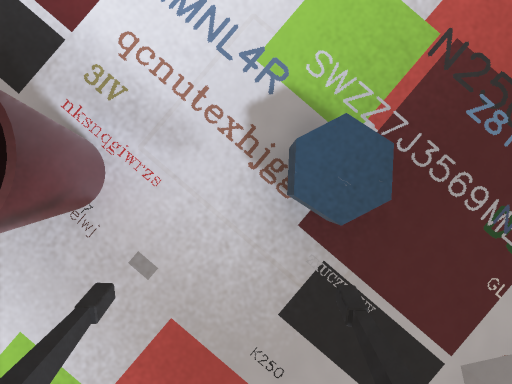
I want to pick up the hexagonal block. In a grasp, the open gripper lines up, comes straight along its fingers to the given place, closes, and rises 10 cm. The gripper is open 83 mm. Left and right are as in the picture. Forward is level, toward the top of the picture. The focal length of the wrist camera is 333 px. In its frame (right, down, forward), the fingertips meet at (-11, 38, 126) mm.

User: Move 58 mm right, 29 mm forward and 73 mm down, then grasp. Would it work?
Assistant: No.
